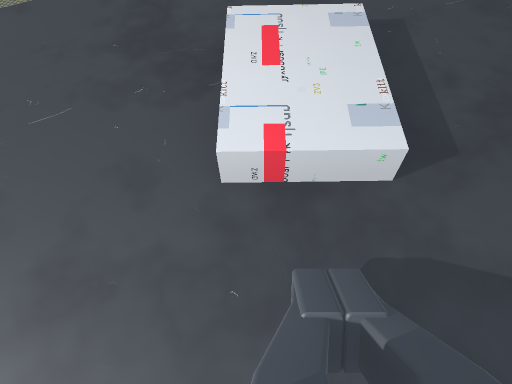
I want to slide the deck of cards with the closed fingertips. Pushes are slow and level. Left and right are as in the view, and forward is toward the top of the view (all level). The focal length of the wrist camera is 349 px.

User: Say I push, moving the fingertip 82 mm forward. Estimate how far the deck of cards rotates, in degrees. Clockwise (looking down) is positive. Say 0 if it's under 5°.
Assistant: 0

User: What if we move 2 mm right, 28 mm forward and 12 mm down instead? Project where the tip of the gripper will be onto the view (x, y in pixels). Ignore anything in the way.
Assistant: [316, 226]
